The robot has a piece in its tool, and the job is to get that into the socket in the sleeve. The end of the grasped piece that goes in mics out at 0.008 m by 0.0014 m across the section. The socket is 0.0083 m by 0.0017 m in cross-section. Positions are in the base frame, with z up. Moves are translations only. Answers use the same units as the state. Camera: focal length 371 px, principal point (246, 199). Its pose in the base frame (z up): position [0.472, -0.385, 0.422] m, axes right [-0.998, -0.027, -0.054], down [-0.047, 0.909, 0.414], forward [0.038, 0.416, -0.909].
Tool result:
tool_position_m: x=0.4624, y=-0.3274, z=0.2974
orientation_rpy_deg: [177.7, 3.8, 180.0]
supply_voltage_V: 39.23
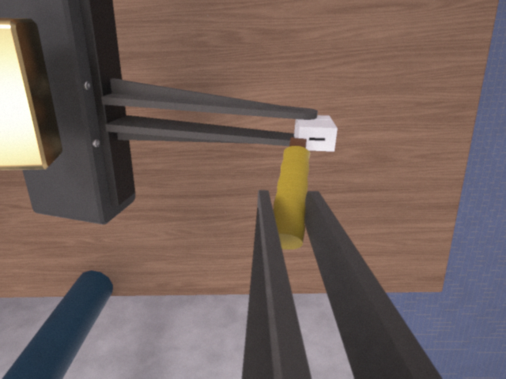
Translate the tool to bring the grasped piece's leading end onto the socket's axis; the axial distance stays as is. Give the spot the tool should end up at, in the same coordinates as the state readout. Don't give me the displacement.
x=0.4530, y=-0.3273, z=0.2974
